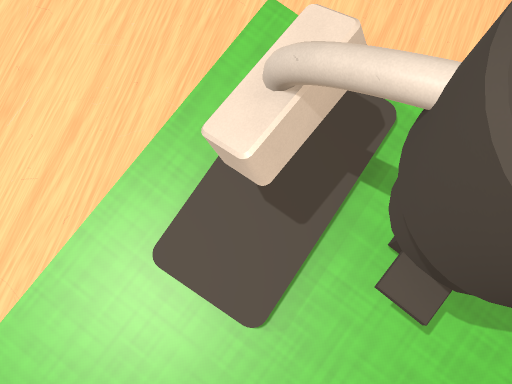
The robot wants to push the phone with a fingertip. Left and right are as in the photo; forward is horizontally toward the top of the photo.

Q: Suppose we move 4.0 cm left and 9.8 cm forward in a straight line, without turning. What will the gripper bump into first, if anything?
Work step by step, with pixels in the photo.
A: Path of the gripper's tip: (403, 243) to (323, 70)
Height above the table: 0.4 cm to 0.4 cm
After 3.9 cm, a finger hits the phone at (357, 178).
Answer: The phone
